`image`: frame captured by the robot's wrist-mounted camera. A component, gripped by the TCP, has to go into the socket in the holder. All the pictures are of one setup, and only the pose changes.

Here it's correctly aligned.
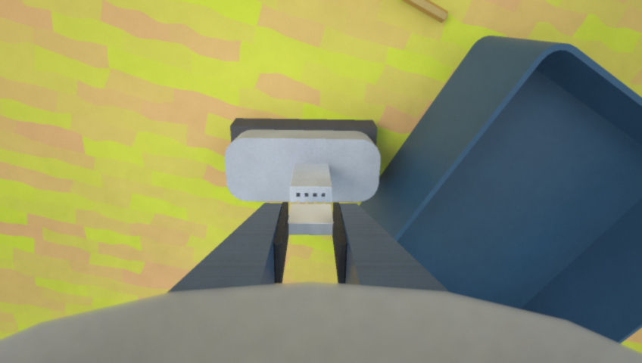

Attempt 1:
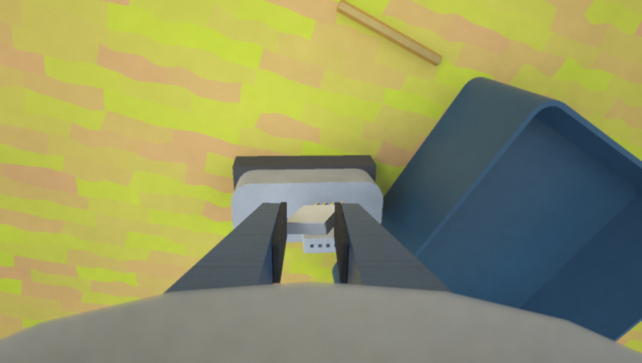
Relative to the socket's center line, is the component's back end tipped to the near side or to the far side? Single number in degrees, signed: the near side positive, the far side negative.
8

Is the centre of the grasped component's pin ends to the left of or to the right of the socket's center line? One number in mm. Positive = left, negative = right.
-6.9

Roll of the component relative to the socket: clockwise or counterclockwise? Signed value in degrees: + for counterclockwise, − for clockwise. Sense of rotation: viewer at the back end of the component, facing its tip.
11
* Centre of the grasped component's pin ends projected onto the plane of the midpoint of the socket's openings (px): [328, 197]

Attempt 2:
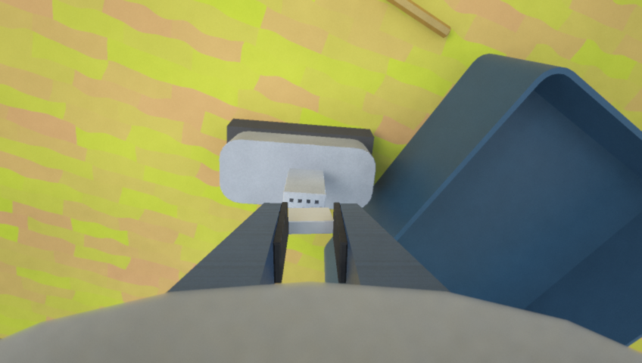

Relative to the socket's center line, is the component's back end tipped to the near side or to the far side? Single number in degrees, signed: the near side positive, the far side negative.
7

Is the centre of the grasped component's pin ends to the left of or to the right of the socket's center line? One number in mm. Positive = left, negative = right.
-1.6

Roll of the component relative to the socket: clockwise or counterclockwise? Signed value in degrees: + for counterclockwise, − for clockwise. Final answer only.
4
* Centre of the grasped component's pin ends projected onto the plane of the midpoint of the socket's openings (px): [307, 201]

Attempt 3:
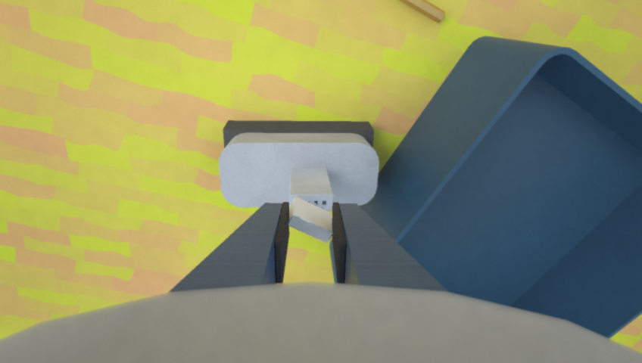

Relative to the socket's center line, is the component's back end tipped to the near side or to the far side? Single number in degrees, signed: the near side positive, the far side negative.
1

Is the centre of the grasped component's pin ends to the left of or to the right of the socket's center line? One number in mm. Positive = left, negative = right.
0.3

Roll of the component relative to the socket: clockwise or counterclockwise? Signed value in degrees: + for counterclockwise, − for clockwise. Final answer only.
-26
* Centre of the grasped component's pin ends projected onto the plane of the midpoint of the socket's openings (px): [310, 198]

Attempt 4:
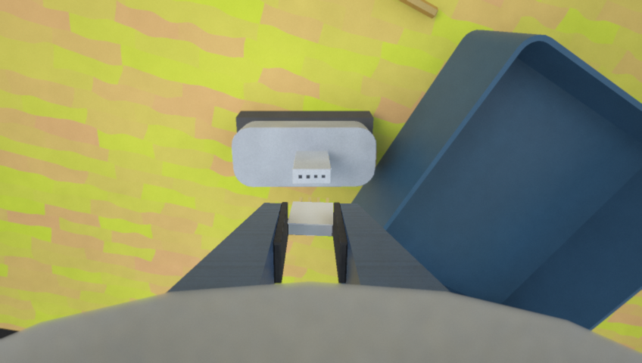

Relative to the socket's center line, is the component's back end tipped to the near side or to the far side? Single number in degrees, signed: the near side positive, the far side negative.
-4

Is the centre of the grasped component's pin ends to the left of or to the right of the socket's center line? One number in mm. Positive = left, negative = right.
-0.9

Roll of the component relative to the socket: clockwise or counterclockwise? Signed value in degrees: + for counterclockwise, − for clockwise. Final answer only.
-1
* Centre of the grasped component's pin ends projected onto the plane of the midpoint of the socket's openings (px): [313, 180]

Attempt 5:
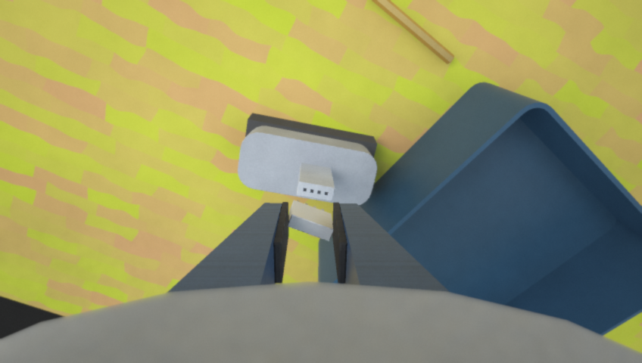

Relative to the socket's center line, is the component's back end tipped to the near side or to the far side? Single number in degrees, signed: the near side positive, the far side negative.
4

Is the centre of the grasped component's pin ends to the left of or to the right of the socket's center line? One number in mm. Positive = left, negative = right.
2.5

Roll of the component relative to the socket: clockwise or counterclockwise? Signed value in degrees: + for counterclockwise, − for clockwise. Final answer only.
-11
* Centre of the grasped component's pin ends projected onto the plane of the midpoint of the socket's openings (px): [310, 183]

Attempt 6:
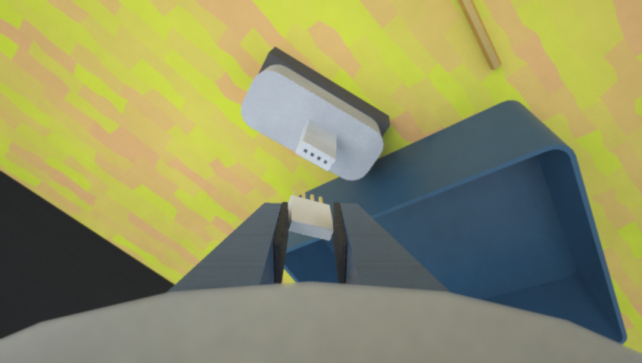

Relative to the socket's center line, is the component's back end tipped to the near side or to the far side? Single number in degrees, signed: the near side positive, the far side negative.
-1

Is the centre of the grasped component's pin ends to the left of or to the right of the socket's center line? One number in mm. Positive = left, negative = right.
0.5

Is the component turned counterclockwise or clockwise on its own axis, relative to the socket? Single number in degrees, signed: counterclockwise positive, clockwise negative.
11
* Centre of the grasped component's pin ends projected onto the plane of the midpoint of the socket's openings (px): [312, 167]

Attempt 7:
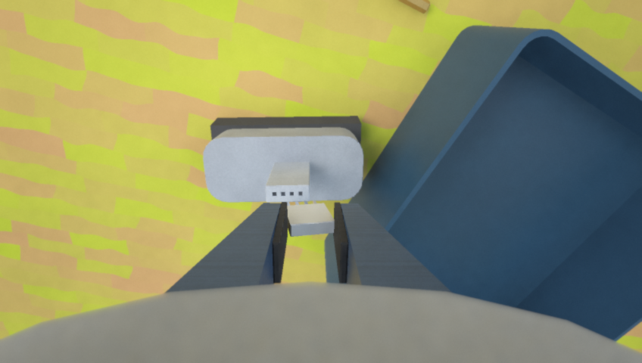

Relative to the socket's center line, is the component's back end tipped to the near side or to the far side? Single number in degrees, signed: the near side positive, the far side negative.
2

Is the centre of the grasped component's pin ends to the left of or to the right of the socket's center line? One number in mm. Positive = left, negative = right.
-5.7

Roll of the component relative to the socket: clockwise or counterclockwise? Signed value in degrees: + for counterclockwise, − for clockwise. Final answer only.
-2
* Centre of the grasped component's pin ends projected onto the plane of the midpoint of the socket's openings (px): [301, 198]
